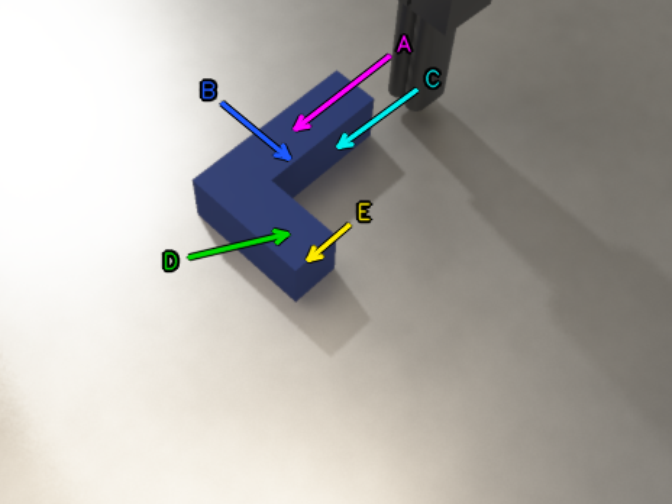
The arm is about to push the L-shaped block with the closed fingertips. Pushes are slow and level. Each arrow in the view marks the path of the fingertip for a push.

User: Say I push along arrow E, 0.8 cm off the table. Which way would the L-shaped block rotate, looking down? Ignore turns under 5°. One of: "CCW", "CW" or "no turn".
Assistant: CW
